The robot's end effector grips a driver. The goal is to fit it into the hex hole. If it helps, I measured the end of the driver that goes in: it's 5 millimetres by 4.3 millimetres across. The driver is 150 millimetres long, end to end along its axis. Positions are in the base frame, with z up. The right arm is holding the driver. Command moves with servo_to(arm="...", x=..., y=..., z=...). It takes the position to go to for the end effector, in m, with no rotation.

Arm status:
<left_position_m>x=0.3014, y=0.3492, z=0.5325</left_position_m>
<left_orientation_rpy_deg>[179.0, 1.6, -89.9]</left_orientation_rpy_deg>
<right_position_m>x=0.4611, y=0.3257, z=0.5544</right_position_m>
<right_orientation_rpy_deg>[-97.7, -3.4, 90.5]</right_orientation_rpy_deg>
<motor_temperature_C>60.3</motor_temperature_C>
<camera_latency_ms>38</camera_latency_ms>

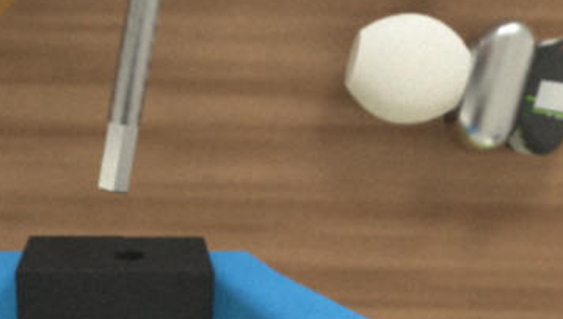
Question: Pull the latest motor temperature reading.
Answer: 60.3 C
